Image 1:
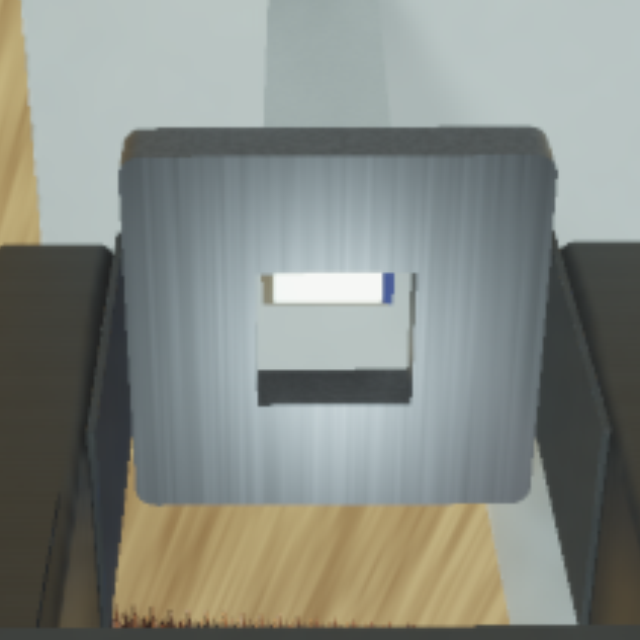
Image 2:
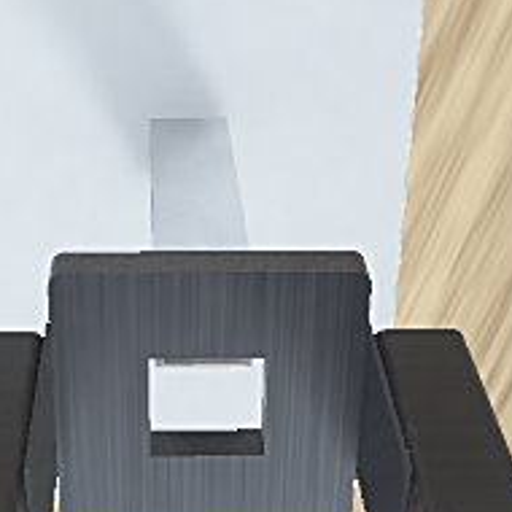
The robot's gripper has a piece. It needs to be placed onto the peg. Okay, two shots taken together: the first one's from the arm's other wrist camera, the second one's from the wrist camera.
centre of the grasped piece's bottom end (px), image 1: (333, 306)
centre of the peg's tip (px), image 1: (328, 256)
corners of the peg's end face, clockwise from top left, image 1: (273, 208), (384, 208), (381, 301), (274, 301)
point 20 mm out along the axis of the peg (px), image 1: (332, 391)
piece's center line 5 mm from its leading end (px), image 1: (335, 340)
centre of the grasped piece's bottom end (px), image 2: (206, 382)
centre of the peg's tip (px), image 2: (204, 329)
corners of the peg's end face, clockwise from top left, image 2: (163, 294), (245, 293), (243, 363), (164, 364)
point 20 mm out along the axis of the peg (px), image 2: (213, 425)
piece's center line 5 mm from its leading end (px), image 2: (207, 407)
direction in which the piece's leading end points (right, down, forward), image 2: [0.00, -0.50, 0.87]
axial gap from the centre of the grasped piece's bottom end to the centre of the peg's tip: 9.8 mm
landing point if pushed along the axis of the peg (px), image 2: (202, 338)
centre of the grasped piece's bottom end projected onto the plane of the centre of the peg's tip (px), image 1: (331, 244)

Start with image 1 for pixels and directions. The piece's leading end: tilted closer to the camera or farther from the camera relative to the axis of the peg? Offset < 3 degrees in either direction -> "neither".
neither

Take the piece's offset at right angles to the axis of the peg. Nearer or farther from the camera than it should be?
nearer

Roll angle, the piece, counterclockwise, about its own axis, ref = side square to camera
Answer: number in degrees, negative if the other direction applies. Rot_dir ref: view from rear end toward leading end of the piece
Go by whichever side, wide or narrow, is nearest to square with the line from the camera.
-3.6

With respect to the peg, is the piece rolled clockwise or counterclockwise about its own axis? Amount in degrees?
0.0 degrees

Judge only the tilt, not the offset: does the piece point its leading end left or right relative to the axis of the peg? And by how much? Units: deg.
left, 0.9 degrees

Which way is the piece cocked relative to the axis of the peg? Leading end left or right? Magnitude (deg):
left, 0.9 degrees

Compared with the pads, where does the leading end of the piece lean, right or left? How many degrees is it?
0.0 degrees

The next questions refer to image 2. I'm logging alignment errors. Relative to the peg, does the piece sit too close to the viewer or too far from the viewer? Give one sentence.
It sits too far from the viewer.

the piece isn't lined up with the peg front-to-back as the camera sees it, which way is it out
back, away from the camera
